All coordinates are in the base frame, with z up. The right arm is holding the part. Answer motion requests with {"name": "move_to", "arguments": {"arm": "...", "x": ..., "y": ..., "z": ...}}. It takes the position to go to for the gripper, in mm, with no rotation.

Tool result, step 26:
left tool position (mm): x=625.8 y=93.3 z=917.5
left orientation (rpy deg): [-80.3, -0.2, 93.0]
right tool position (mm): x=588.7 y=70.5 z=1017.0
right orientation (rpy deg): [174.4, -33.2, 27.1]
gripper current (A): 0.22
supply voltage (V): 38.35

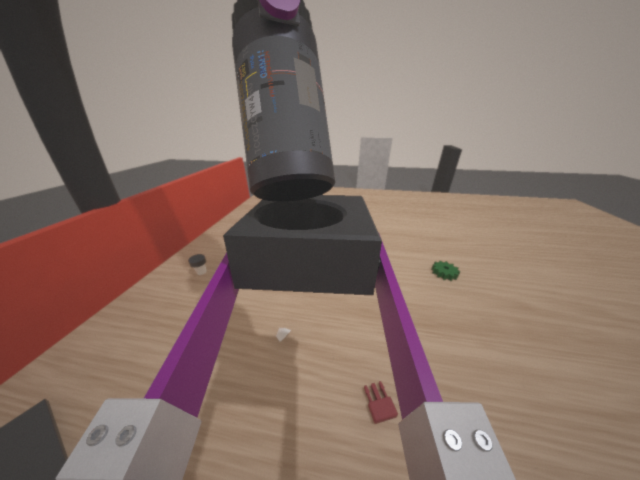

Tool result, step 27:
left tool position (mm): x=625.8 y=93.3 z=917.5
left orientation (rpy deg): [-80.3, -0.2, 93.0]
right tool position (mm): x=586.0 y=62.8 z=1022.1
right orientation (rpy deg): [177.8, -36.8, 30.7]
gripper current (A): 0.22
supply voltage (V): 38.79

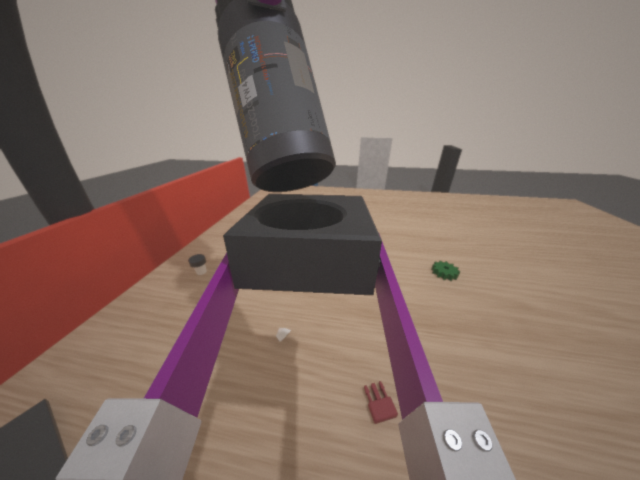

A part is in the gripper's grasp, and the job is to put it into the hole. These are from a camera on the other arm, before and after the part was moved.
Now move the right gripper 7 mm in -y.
{"name": "move_to", "arguments": {"arm": "right", "x": 586.0, "y": 55.8, "z": 1022.1}}
